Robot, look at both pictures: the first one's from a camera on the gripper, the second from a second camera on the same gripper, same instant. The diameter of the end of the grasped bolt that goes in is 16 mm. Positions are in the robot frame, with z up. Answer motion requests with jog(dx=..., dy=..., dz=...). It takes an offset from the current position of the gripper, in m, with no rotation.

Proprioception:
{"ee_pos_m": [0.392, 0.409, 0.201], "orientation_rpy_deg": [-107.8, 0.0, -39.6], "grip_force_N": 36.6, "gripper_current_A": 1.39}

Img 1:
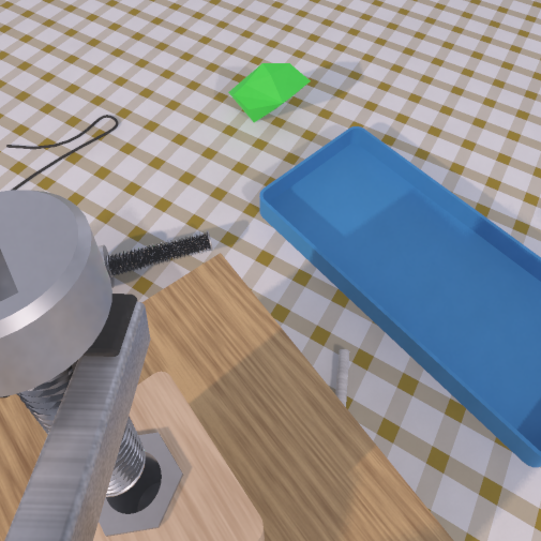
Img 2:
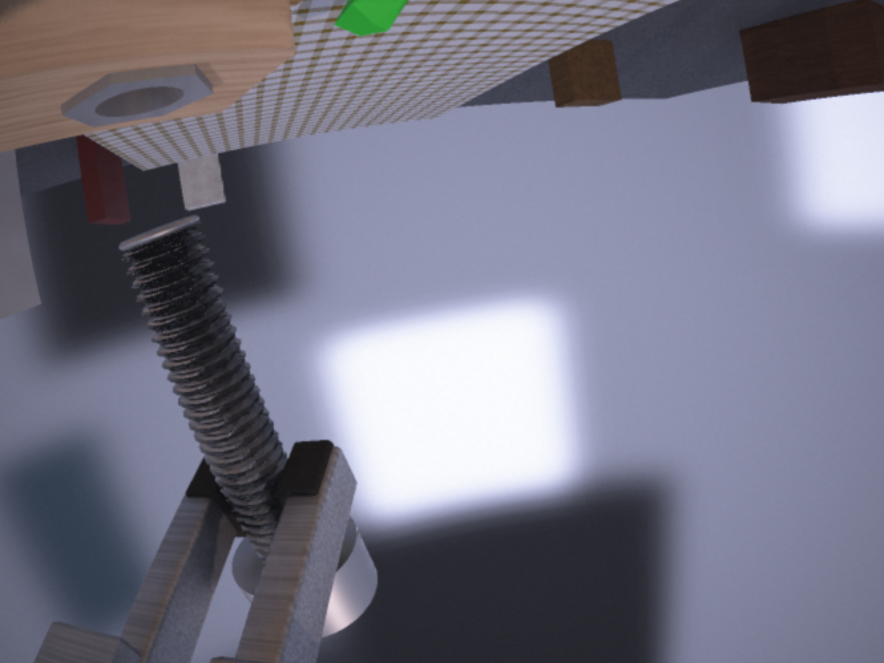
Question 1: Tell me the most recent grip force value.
36.6 N

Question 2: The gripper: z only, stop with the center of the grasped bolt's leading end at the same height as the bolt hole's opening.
jog(dx=0.000, dy=0.000, dz=-0.023)
